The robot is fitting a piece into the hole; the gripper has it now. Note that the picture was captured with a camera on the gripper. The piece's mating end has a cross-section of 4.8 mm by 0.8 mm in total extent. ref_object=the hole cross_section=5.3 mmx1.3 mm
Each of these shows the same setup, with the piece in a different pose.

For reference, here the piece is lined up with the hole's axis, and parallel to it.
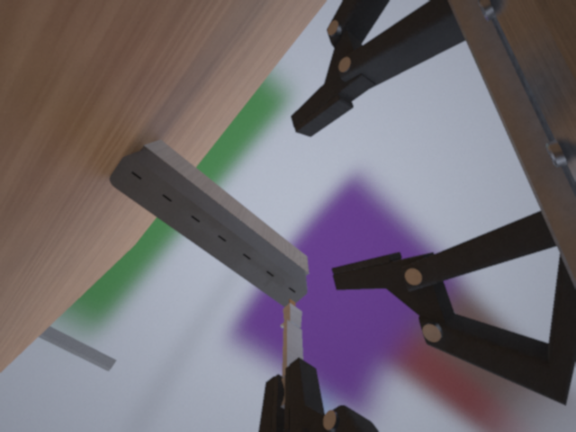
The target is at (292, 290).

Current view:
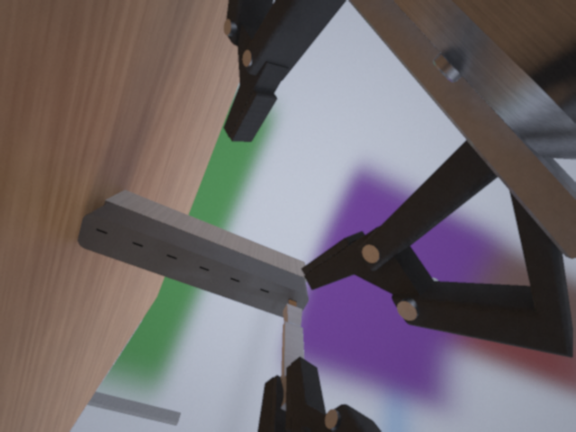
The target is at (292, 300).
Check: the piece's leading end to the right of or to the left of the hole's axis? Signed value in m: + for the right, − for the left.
-0.0001
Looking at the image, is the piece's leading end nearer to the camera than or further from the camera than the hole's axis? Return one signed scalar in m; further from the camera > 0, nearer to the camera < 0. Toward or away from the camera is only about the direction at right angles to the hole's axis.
0.0000
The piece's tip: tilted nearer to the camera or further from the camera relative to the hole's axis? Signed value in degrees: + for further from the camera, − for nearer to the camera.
-3
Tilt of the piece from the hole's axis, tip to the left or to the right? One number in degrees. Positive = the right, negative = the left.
3
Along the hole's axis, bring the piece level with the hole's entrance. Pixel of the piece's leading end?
(292, 300)
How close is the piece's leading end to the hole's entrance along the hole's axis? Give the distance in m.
0.0002 m

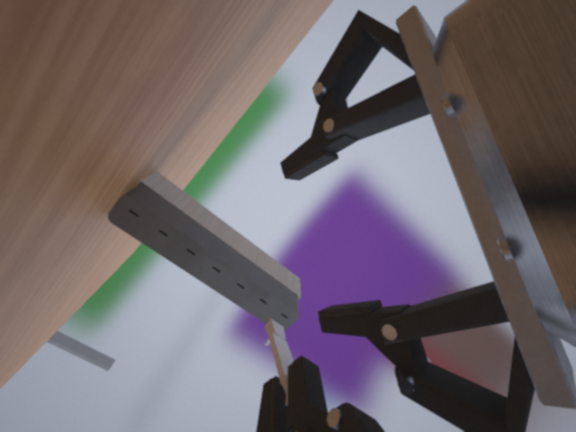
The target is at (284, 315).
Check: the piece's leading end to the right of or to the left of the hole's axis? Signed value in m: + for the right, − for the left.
-0.0073
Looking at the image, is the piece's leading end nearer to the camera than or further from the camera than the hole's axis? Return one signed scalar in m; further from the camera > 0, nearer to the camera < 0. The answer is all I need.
-0.0071
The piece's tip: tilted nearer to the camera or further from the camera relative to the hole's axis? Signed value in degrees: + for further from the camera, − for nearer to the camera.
14
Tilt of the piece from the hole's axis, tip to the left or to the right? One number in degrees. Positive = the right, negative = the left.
-12
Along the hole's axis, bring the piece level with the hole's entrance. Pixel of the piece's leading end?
(272, 306)
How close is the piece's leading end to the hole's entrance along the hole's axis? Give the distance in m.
0.0104 m

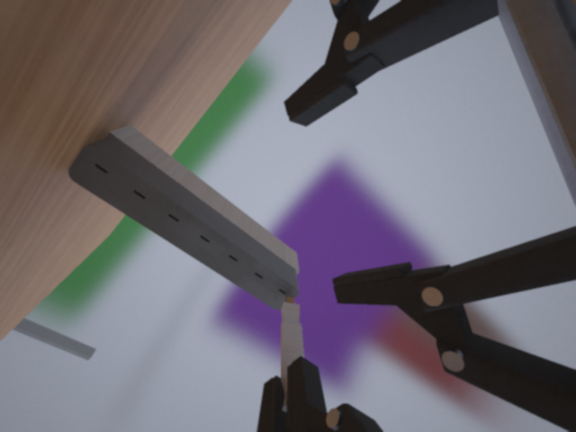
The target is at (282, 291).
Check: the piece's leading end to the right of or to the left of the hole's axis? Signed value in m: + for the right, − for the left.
0.0038
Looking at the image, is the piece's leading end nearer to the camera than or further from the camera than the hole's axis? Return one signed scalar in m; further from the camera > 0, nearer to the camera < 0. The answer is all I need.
0.0041
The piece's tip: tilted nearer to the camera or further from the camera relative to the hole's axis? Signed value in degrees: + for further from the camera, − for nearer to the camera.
0
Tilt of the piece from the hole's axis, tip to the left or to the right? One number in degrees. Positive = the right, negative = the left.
2
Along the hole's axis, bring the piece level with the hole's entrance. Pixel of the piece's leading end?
(289, 296)
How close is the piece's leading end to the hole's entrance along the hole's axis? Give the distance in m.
0.0007 m

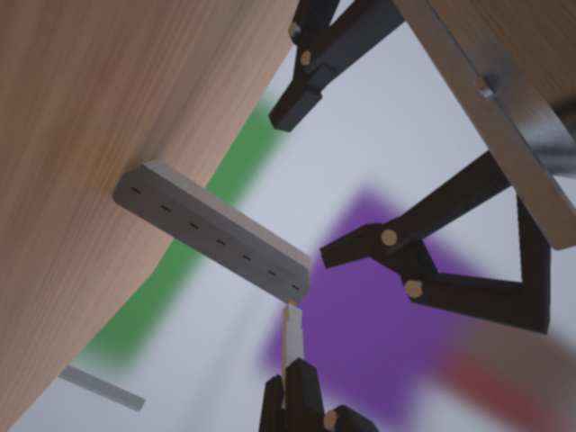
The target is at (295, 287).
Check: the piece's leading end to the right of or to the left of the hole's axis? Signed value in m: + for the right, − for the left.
-0.0020
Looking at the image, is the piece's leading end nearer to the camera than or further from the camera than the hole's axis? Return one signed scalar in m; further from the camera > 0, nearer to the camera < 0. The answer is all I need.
0.0011
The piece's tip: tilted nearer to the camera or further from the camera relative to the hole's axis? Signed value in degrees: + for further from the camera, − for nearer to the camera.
-4
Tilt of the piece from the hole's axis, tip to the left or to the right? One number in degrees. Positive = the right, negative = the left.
0
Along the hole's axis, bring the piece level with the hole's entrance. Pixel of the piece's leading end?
(292, 289)
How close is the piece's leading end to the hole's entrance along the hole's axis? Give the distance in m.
0.0113 m
